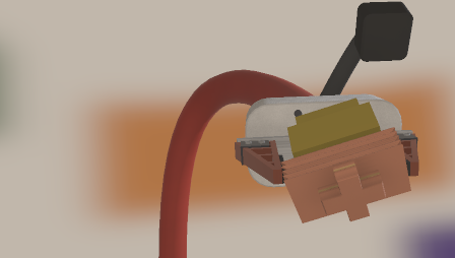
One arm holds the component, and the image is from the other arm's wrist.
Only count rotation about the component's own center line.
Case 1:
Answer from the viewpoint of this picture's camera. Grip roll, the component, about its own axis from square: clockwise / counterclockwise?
Counterclockwise
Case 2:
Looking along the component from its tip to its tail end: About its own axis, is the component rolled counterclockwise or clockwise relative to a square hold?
Counterclockwise
